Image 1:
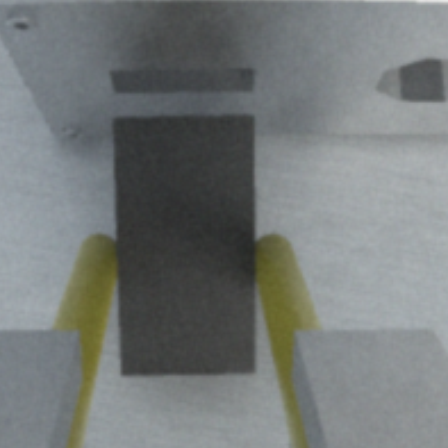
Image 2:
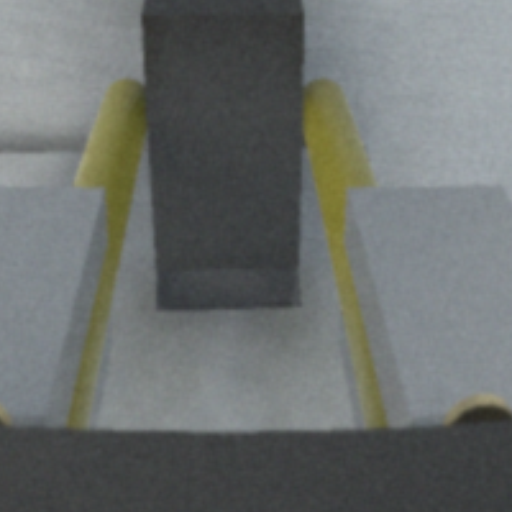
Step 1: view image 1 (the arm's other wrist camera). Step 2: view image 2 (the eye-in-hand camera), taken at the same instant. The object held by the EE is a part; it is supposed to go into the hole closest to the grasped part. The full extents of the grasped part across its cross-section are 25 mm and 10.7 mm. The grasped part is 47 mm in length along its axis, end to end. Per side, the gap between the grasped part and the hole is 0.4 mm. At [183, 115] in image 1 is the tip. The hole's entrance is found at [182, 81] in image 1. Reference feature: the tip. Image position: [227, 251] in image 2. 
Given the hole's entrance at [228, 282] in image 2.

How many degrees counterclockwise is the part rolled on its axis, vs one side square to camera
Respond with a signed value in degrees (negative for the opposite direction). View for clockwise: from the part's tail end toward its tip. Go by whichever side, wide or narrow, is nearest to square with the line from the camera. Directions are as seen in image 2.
-1
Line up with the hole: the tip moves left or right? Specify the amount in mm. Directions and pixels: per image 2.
0.1 mm right
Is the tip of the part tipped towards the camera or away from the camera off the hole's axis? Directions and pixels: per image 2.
towards
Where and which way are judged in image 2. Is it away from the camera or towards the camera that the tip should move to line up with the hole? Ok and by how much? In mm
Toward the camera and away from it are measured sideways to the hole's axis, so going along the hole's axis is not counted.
3.0 mm towards
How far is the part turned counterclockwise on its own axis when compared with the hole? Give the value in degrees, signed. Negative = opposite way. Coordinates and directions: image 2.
-2
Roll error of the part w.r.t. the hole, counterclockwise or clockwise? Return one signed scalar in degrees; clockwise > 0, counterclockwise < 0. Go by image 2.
2
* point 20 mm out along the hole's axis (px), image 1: [182, 188]
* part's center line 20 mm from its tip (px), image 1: [185, 224]
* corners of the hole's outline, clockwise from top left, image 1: [108, 70], [255, 68], [253, 92], [114, 93]
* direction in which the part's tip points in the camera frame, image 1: [-0.02, -0.99, -0.14]
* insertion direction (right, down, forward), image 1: [0.00, -0.97, 0.24]
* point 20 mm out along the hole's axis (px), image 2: [228, 218]
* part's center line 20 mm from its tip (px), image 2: [225, 154]
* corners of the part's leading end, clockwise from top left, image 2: [159, 235], [295, 233], [299, 267], [155, 269]
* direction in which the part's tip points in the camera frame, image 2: [0.02, 0.92, 0.40]
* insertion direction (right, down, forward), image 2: [0.00, 0.71, 0.71]
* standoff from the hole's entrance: 5.6 mm
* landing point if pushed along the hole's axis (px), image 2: [227, 268]
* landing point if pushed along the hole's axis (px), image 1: [183, 87]
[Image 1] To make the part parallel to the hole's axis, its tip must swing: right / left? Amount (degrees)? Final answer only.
1° right
